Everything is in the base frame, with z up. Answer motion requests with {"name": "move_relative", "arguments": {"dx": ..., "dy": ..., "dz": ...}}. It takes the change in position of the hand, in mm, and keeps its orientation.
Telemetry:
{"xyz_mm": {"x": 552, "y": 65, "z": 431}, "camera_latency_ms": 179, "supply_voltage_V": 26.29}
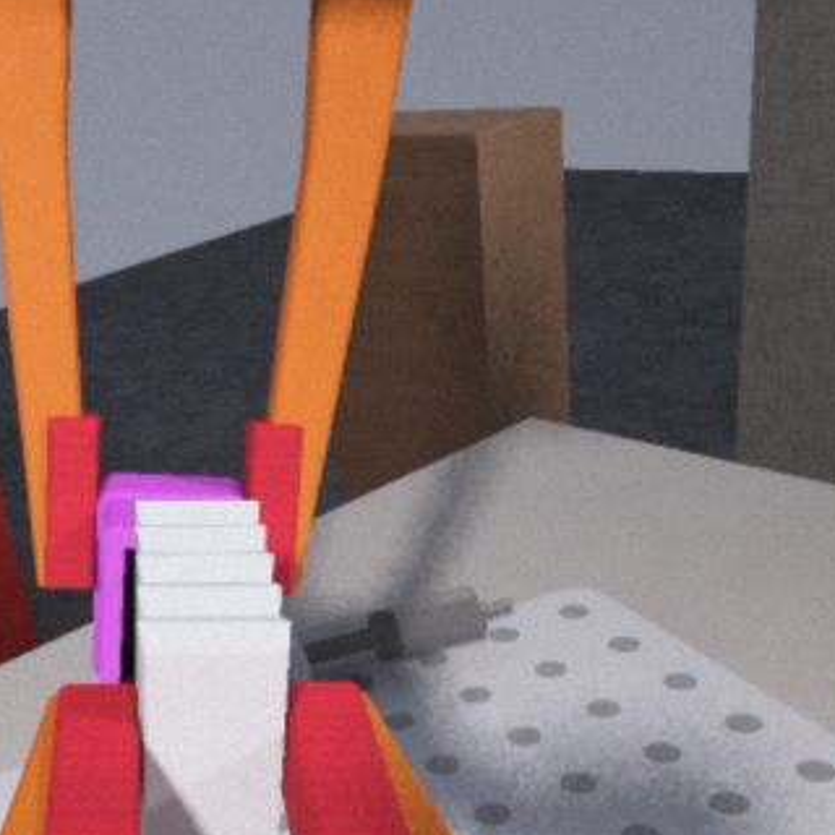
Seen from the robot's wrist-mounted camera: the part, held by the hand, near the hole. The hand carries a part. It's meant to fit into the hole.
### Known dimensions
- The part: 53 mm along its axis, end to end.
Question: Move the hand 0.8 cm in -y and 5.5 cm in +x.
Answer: {"name": "move_relative", "arguments": {"dx": 55, "dy": -8, "dz": 0}}
